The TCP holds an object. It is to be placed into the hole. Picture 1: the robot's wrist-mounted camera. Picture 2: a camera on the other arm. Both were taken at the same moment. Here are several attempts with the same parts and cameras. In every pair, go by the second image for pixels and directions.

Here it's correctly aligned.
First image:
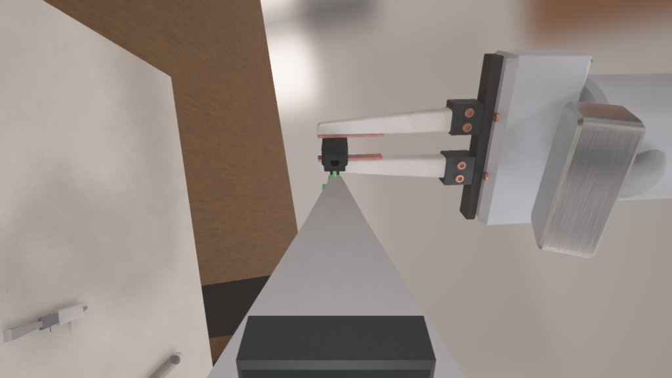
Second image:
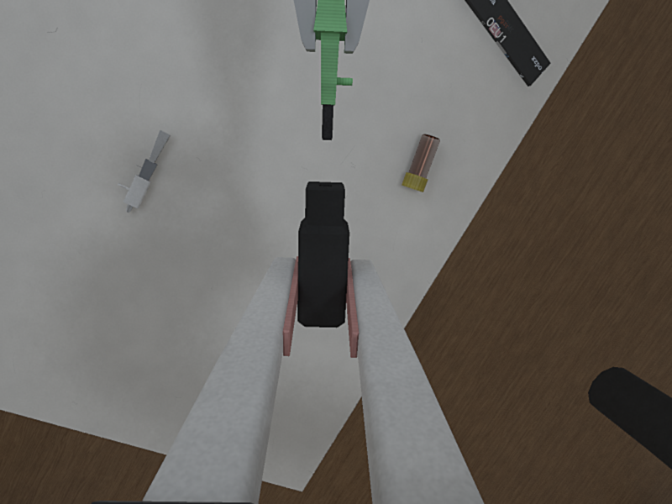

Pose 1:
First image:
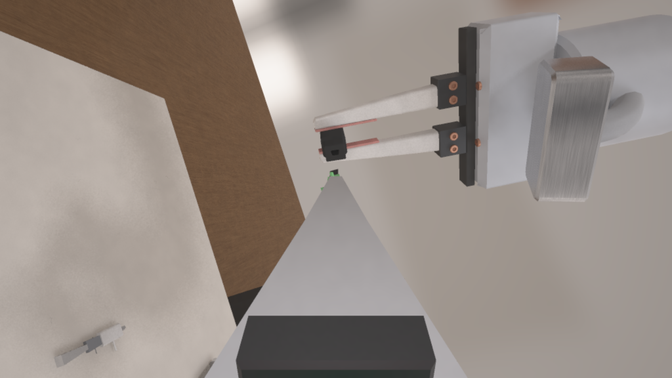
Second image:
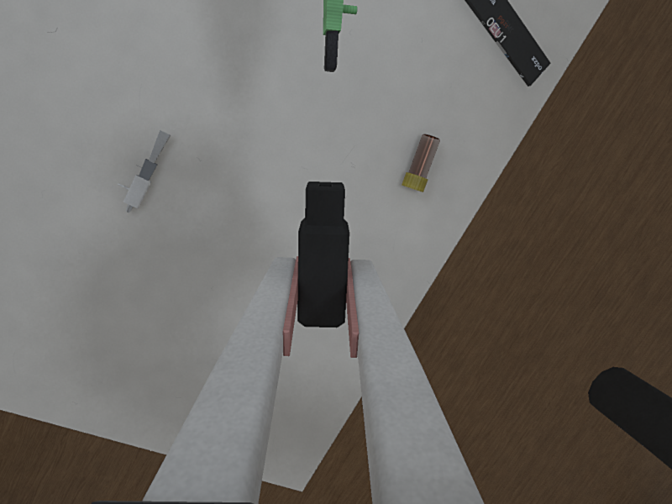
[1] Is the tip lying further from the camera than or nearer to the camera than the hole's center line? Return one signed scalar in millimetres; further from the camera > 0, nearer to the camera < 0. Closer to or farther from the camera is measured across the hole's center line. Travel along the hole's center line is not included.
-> 1.6

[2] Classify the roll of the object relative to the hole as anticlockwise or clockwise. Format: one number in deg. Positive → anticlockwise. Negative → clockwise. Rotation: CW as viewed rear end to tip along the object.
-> 8

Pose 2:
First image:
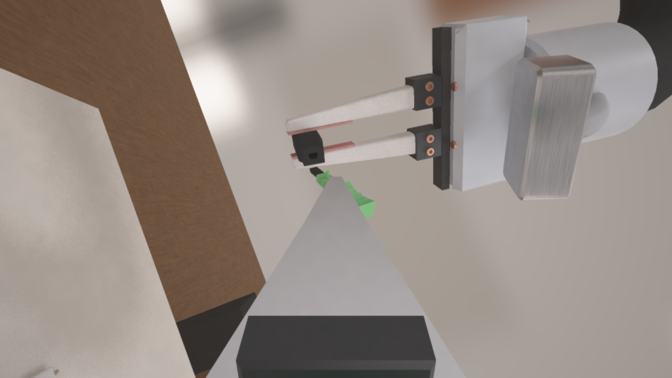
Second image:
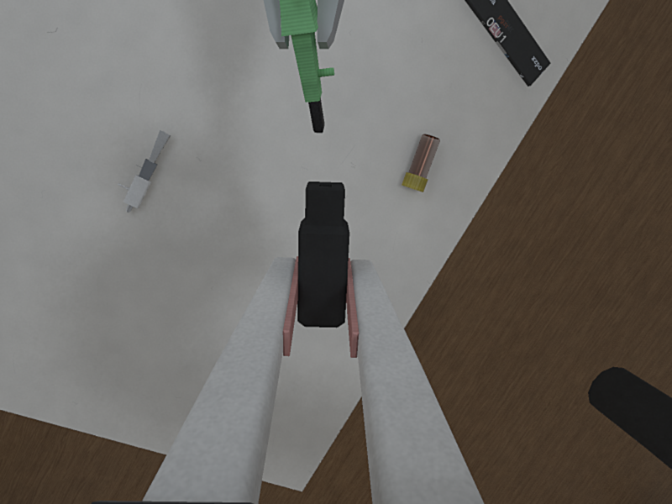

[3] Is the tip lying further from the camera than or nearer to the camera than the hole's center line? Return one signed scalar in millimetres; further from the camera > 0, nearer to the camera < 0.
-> 2.5

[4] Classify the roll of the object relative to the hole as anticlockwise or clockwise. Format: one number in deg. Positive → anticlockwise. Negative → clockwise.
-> -7

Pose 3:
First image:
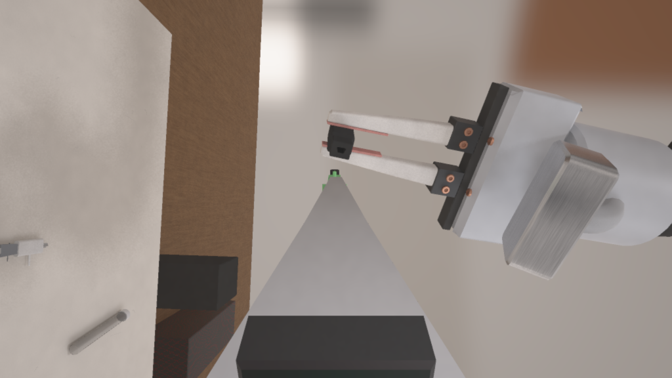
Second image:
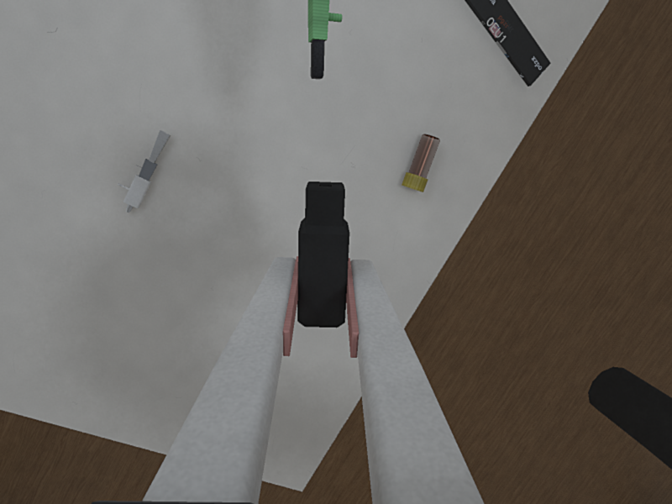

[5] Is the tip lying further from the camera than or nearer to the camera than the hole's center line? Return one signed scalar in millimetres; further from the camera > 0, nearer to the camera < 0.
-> 2.7

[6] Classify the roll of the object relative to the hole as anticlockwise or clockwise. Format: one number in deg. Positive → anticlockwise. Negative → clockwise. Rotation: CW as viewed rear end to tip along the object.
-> 13

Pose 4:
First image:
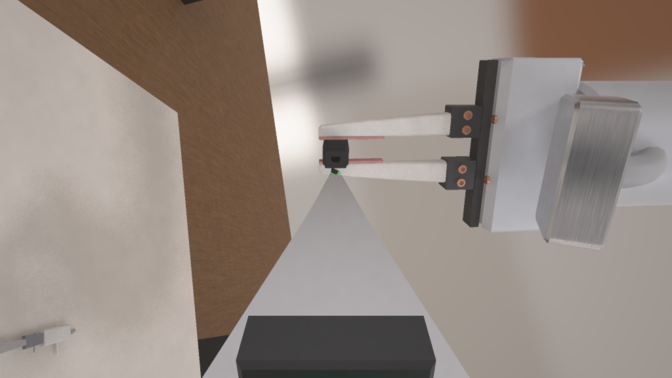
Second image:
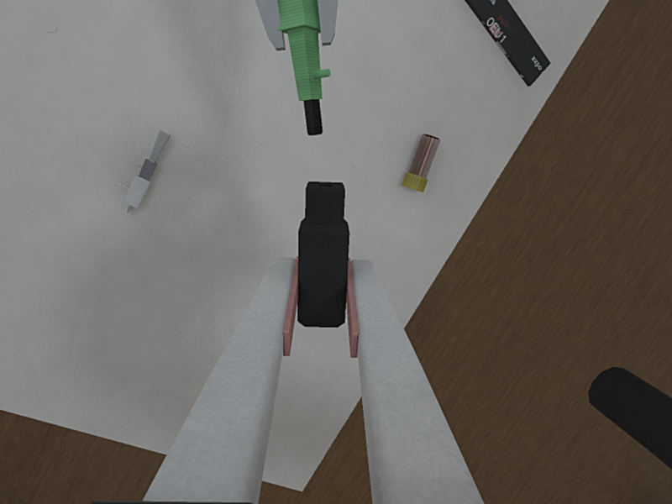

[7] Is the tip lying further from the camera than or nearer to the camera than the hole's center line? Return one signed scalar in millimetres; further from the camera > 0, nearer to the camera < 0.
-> 0.4

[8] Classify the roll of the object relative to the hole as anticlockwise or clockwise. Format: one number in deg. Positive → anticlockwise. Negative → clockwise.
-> -26

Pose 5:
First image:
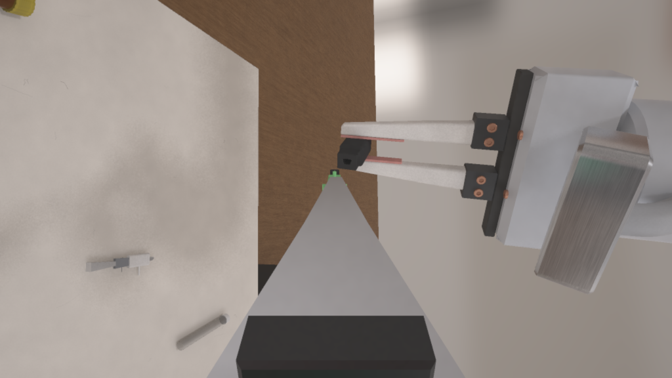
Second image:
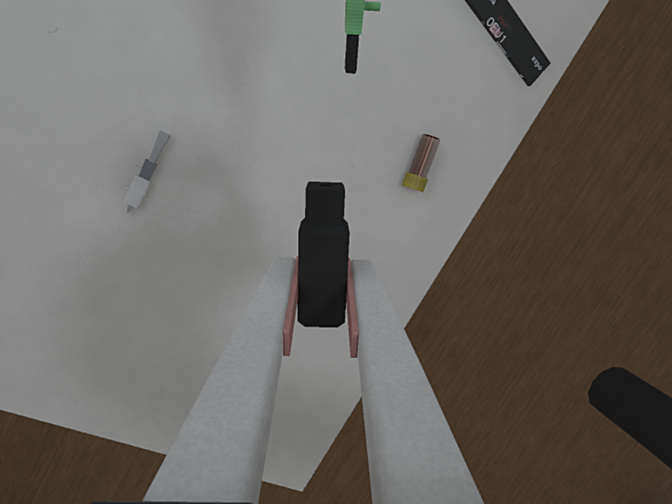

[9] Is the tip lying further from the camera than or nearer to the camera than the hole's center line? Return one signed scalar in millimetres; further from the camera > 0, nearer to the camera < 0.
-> 0.1

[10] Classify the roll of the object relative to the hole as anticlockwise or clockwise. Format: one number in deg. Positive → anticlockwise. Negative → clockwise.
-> 1
